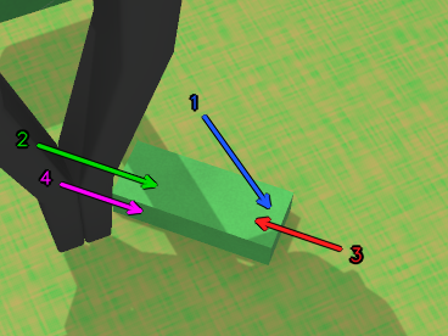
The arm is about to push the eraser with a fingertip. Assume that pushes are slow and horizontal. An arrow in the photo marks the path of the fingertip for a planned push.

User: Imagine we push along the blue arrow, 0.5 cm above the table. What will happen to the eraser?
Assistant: It slides, and turns clockwise by about 25° (seen from above).
